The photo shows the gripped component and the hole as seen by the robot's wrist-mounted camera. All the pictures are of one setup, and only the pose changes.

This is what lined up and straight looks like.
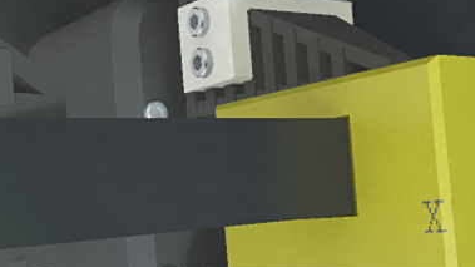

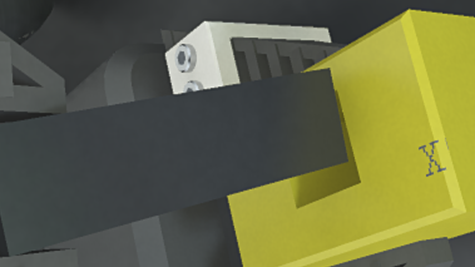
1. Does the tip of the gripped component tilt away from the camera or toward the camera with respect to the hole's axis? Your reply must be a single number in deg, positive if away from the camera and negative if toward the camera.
2
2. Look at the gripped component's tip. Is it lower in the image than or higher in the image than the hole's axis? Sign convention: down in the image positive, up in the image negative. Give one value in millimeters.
-5
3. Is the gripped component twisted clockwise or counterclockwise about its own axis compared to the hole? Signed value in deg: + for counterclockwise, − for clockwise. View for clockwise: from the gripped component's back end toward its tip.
-13
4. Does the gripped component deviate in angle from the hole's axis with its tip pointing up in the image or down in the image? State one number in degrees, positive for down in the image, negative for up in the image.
-9
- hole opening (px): (316, 151)

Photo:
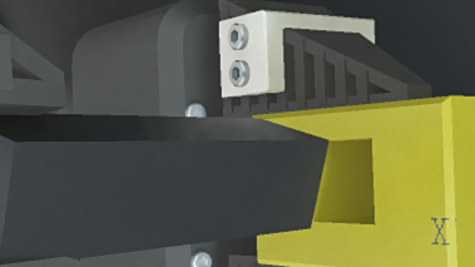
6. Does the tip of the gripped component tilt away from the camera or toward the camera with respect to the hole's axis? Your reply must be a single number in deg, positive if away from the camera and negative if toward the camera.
9
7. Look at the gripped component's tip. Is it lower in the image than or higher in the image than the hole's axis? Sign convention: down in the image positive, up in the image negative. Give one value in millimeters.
-2
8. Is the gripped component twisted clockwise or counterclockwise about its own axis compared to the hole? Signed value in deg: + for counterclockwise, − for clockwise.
-17
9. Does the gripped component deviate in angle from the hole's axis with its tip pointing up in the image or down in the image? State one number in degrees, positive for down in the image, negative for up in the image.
0
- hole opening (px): (341, 181)

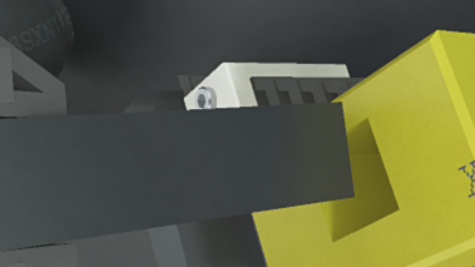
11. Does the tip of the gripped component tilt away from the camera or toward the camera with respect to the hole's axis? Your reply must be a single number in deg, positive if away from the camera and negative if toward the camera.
0
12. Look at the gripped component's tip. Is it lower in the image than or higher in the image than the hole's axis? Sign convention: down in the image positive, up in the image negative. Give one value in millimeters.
-4
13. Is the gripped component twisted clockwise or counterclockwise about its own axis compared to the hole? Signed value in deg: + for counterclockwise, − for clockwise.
-17
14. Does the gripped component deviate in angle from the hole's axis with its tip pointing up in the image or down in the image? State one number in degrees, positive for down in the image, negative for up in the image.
-3
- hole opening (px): (349, 181)

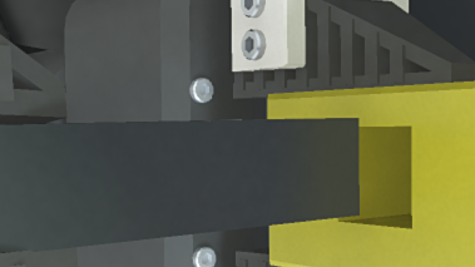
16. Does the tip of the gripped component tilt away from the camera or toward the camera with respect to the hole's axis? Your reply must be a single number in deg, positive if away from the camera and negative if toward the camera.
-2
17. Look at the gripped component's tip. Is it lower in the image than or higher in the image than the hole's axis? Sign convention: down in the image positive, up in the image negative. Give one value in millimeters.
-2
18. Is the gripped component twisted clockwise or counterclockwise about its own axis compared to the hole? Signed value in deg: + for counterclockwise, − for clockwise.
-1
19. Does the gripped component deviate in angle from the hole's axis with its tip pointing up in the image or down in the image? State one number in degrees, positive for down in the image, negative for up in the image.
0
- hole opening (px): (372, 175)

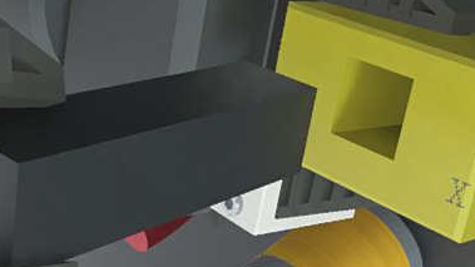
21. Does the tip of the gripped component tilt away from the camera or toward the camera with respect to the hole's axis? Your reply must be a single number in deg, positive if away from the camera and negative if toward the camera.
6
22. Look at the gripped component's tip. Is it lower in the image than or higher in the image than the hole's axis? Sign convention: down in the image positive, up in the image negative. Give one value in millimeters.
0
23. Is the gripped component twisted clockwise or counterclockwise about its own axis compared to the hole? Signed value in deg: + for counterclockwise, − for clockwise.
-2
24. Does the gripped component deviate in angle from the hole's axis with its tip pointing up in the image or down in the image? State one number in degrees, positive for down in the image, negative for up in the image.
-6
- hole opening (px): (370, 107)

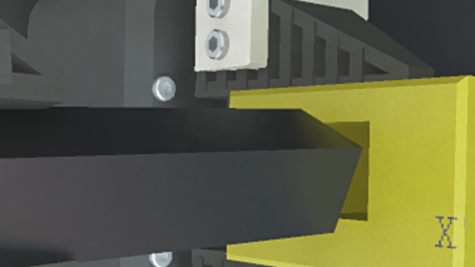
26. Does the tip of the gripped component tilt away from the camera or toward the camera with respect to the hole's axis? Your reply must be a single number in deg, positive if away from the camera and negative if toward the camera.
-3
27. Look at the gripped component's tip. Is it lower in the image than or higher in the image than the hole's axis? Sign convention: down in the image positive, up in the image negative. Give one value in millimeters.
0
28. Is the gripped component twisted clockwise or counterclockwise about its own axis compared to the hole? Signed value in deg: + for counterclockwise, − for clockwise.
-25
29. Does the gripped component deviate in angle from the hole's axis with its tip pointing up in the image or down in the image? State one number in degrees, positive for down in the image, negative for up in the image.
-3
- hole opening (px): (331, 170)
